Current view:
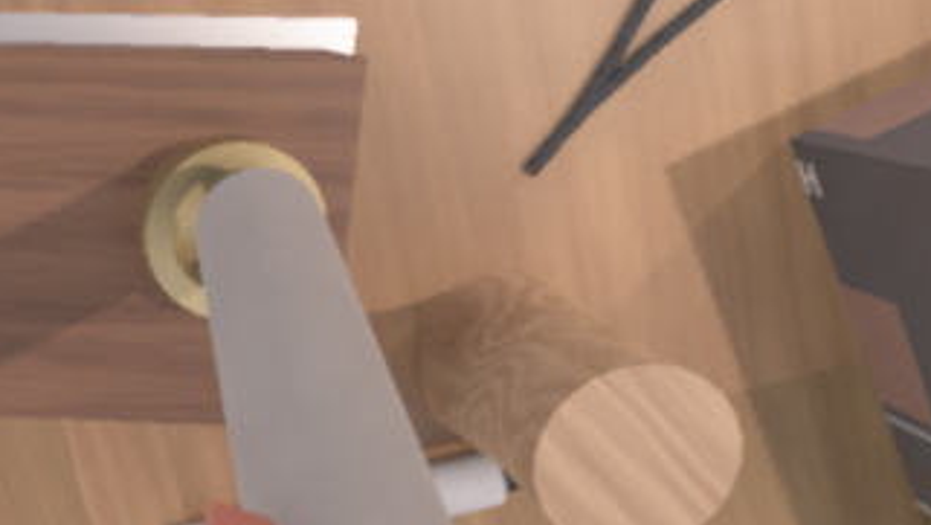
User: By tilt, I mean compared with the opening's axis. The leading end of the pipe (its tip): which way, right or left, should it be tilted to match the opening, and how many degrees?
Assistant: Left, 3°
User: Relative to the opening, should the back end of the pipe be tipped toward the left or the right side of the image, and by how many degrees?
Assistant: Toward the right side, 3 degrees
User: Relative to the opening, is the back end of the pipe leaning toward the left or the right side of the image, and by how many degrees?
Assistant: Toward the left side, 3 degrees
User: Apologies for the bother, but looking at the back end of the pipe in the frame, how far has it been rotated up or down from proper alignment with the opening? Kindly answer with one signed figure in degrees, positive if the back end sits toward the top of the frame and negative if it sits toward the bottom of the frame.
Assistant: -10°
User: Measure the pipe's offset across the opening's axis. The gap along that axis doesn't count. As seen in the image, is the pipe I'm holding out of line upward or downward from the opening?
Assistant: upward
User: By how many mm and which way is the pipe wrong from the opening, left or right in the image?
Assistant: 1.2 mm right
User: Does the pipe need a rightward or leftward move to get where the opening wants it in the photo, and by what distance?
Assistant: Leftward, 1.2 mm
